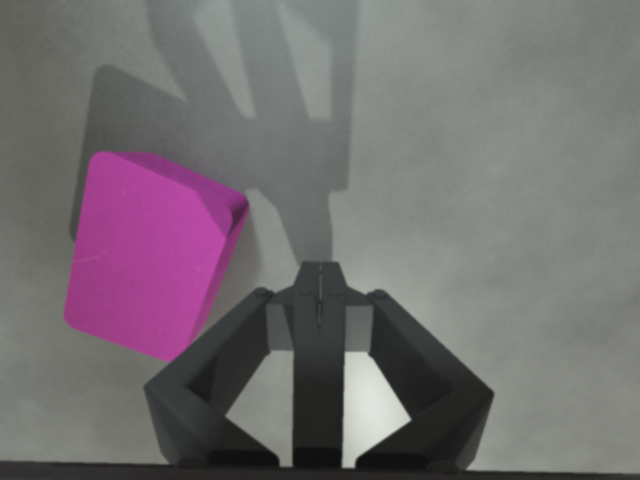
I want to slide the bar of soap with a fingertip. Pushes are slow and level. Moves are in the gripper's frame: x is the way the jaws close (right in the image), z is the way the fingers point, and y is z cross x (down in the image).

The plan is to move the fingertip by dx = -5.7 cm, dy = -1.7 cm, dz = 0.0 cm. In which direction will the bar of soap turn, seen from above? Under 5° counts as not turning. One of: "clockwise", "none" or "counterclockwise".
counterclockwise
